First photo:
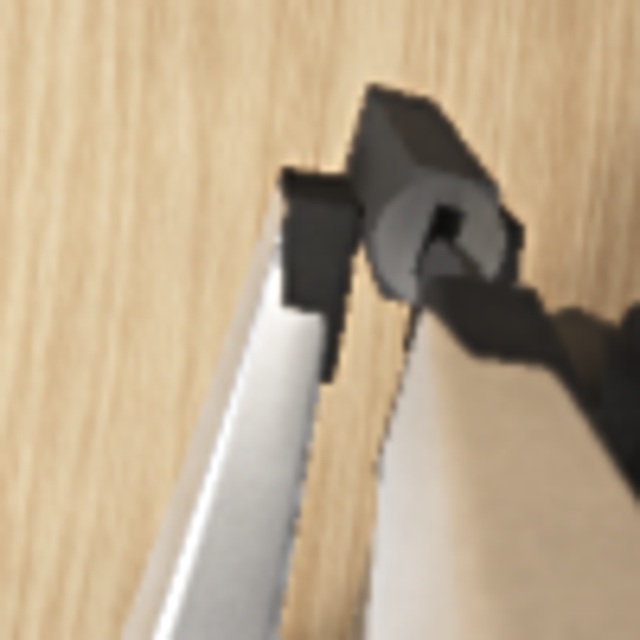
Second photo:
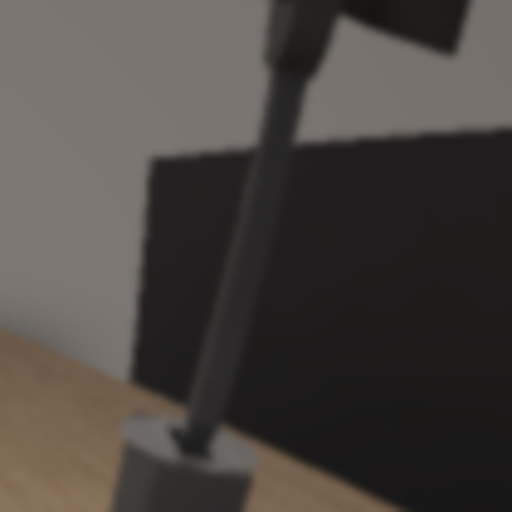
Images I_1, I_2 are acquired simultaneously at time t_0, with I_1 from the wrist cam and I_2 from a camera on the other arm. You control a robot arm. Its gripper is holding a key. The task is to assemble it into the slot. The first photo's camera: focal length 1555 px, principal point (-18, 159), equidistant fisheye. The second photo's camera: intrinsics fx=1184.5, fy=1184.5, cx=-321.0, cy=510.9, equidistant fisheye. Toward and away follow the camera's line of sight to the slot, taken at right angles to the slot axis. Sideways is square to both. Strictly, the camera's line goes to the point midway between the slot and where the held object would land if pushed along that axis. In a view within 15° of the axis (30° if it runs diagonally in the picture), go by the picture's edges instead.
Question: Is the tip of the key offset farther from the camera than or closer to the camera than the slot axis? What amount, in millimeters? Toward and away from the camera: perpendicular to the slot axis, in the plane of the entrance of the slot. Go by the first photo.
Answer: farther, 1.1 mm
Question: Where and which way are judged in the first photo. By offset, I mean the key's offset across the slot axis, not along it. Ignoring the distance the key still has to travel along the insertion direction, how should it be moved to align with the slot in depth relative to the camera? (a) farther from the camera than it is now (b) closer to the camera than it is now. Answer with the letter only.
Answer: b
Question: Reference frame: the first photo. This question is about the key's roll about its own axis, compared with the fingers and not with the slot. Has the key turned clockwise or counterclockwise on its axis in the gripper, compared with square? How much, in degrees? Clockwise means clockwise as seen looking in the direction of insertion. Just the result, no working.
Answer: clockwise, 14 deg
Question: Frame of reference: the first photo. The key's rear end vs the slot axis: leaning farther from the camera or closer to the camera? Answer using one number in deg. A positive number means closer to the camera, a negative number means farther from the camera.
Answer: -2
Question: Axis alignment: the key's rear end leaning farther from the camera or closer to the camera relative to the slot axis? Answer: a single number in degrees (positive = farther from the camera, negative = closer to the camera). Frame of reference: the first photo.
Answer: 2
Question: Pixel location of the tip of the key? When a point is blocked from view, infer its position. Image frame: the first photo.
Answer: (435, 258)
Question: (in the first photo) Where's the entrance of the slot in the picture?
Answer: (439, 243)
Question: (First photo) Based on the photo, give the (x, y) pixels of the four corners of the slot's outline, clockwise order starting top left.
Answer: (435, 202), (467, 210), (443, 283), (412, 275)
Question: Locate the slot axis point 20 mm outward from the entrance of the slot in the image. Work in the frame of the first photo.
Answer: (474, 312)
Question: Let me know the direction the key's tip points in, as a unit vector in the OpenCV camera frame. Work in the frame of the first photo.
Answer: [0.07, -0.24, 0.97]
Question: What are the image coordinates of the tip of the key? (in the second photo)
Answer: (193, 446)
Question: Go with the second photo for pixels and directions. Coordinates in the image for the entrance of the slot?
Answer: (189, 443)
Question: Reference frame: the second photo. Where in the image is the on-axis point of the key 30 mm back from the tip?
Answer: (283, 101)
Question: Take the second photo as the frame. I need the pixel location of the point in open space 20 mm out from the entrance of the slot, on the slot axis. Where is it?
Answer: (236, 216)
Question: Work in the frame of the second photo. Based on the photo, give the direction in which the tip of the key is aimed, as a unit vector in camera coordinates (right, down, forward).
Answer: [-0.14, 0.90, 0.42]
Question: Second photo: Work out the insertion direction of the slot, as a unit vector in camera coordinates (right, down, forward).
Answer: [-0.07, 0.91, 0.41]
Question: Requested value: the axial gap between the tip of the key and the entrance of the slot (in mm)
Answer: 0.2 mm
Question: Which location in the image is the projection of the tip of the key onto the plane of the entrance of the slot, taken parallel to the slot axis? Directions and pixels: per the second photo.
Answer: (192, 449)
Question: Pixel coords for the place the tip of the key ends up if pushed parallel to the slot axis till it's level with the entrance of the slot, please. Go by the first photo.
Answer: (435, 257)
